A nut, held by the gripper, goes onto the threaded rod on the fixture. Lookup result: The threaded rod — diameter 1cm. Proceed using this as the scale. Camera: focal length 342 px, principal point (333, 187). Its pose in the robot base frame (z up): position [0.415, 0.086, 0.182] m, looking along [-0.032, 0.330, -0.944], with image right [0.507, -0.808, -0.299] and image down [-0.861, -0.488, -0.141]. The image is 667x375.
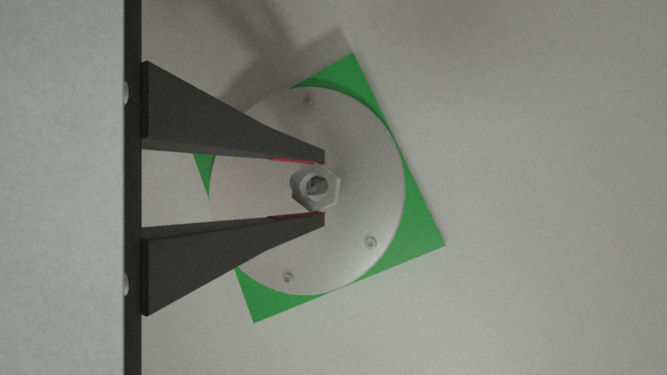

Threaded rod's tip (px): (299, 182)
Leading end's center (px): (319, 188)
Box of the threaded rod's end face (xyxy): [288, 171, 310, 194]
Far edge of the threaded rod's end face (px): (289, 180)
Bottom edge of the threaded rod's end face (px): (297, 193)
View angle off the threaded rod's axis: 22°
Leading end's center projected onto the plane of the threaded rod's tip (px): (323, 189)
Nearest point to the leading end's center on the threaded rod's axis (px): (294, 181)
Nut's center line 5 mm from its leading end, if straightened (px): (315, 187)

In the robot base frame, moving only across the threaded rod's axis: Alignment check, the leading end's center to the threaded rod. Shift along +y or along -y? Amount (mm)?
+y, 10.6 mm

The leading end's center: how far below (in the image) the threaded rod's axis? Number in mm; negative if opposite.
0.7

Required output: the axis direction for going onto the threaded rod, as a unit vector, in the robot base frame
[0.05, 0.07, -1.00]

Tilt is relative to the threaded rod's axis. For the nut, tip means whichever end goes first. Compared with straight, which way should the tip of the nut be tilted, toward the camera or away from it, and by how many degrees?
Toward the camera, 5°

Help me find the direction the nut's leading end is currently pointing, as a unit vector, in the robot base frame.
[0.02, 0.14, -0.99]

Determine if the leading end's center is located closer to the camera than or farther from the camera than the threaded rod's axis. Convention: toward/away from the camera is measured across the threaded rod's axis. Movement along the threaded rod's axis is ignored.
Closer

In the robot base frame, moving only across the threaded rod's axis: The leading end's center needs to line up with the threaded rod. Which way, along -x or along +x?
-x
